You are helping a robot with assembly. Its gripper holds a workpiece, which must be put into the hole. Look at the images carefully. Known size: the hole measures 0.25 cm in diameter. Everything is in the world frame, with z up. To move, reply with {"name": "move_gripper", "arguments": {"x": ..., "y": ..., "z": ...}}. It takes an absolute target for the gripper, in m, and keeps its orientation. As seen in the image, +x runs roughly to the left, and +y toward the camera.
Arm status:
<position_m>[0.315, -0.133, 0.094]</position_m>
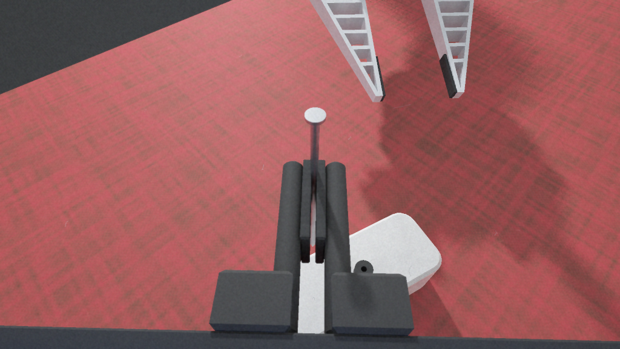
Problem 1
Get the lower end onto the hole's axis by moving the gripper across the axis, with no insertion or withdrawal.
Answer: {"name": "move_gripper", "arguments": {"x": 0.291, "y": -0.134, "z": 0.094}}
